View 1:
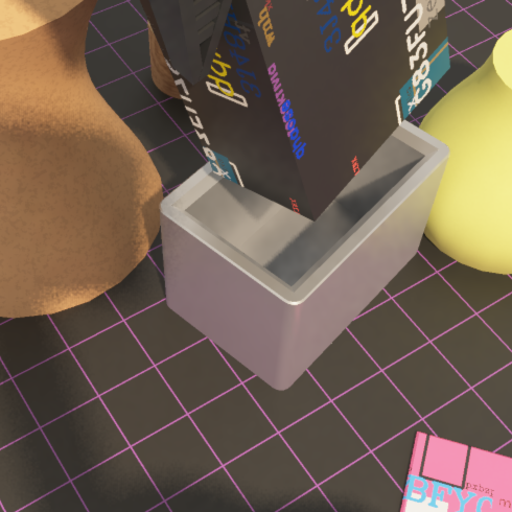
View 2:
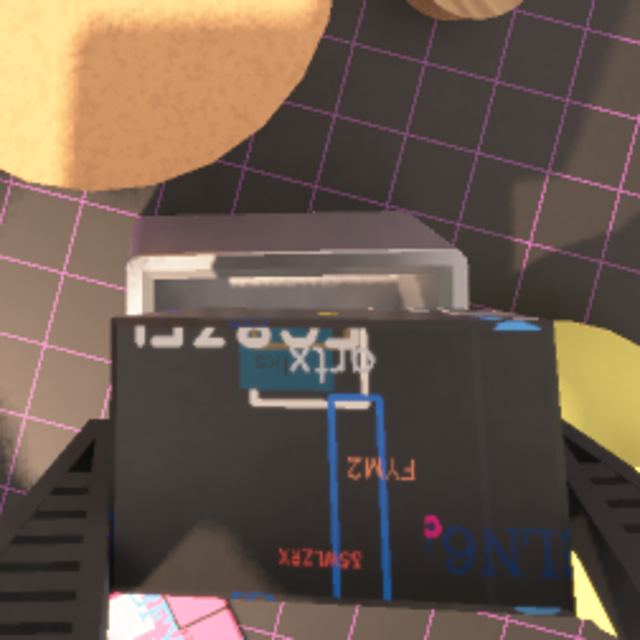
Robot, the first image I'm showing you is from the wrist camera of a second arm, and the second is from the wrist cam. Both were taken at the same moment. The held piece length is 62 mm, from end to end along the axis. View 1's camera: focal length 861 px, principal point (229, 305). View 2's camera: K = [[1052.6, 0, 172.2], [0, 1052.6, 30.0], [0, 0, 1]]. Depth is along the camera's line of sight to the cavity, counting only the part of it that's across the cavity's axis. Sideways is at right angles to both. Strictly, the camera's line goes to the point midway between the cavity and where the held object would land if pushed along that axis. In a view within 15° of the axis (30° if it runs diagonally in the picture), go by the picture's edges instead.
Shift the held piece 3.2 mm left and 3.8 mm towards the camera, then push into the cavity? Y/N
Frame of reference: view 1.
No. Tilt the held piece's rear end 17° right, pivoting on its leading end. Then make that move, and push it straight in.
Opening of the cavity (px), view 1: (308, 176)
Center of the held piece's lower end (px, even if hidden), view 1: (331, 123)
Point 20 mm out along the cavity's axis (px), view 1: (318, 112)
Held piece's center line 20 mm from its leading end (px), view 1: (314, 52)
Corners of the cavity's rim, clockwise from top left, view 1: (184, 204), (323, 87), (427, 149), (292, 281)
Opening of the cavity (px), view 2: (299, 367)
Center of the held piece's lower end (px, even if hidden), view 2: (340, 398)
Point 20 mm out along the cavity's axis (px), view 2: (315, 408)
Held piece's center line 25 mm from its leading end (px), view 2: (336, 417)
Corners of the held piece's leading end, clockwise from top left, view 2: (199, 313), (481, 315), (493, 491), (200, 481)
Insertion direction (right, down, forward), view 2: [0.00, 0.00, 1.00]
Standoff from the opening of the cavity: 13.7 mm
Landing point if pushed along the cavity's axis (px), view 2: (327, 371)
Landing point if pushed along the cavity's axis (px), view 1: (324, 166)

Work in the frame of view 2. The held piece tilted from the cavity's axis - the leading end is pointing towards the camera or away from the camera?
Away

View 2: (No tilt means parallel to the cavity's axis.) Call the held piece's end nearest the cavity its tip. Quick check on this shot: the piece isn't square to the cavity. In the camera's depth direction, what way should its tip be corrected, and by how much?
Toward the camera, 16°

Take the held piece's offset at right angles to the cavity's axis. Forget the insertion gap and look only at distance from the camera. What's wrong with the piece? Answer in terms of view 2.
Too far from the camera.

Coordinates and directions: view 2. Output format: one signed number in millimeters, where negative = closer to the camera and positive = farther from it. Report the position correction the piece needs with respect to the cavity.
-2.6
